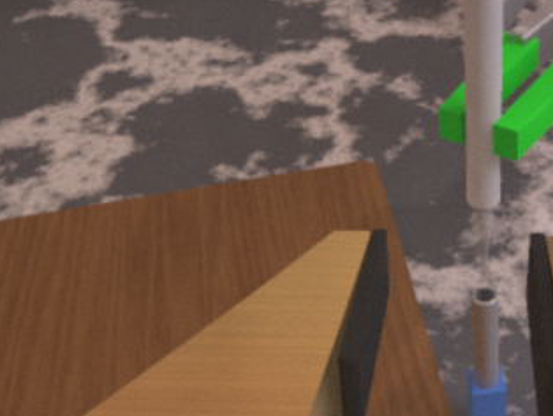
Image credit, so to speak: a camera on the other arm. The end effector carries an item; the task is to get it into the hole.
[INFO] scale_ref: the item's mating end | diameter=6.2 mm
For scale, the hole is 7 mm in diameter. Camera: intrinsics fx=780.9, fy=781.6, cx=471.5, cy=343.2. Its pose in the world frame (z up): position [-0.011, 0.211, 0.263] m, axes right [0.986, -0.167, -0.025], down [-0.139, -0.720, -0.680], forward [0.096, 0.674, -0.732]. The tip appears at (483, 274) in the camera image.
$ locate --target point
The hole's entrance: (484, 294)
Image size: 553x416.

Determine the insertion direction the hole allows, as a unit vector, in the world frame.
[0.00, 0.00, -1.00]
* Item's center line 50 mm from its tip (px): (483, 142)
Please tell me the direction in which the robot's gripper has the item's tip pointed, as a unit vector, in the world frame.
[-0.02, -0.03, -1.00]
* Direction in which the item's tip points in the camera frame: [0.01, 0.71, 0.71]
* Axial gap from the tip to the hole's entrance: 10.0 mm
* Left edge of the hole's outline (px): (474, 294)
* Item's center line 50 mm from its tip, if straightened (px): (481, 145)
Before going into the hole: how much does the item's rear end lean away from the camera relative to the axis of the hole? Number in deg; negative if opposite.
2
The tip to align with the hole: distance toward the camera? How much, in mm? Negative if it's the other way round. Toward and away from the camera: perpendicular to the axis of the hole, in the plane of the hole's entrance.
-0.6
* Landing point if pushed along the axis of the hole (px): (483, 295)
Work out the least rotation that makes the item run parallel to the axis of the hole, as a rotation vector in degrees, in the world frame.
[2, -1, 0]
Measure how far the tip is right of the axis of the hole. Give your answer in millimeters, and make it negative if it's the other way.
-0.3
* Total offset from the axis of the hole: 0.7 mm
